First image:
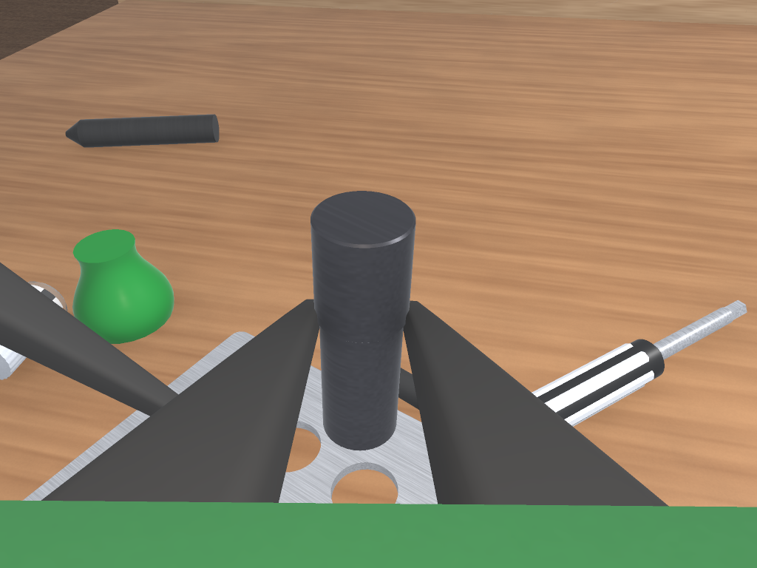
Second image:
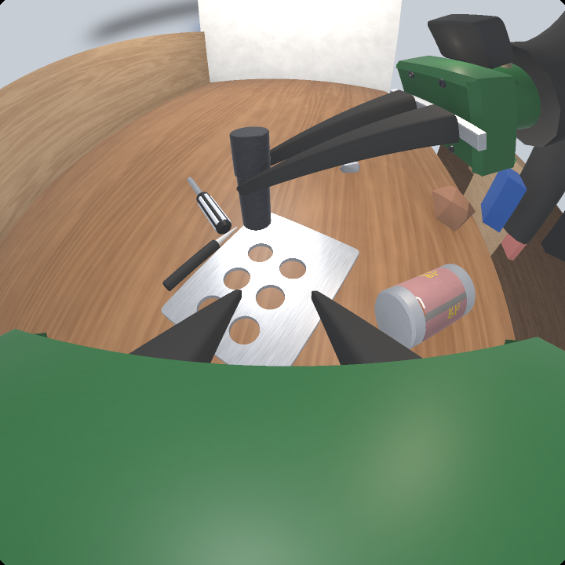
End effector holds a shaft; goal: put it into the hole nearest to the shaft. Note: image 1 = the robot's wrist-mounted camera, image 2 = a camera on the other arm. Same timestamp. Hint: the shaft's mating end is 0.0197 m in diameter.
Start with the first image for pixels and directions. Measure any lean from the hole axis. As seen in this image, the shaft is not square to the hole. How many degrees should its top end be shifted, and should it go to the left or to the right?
3.2 degrees, to the left
